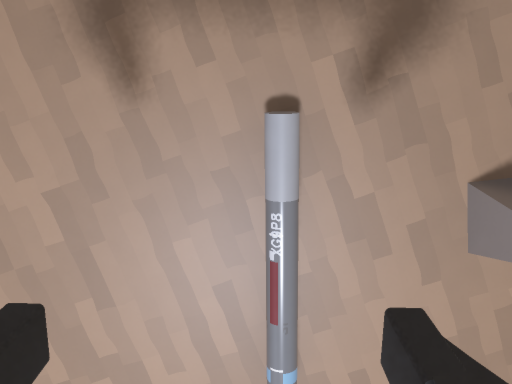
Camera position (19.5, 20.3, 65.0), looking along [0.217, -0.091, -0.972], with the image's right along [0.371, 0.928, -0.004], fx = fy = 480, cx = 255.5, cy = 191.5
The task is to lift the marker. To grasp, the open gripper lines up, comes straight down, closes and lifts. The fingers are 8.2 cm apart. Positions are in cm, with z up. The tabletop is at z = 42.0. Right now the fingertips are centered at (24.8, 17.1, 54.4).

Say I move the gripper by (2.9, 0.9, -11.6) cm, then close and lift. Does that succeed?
Yes

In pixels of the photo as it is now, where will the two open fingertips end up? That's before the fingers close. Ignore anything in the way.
(192, 252) and (359, 254)

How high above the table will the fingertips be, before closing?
0.8 cm

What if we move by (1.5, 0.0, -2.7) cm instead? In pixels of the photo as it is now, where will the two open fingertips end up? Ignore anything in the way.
(108, 328) and (375, 331)

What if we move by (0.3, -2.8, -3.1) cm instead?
(14, 318) and (275, 321)

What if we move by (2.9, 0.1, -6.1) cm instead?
(152, 313) and (367, 316)

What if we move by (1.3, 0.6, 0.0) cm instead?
(91, 368) and (419, 372)

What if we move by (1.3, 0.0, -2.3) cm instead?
(103, 330) and (378, 333)

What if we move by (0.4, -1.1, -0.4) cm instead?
(24, 354) and (343, 358)

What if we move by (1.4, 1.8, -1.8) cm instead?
(152, 318) and (439, 321)
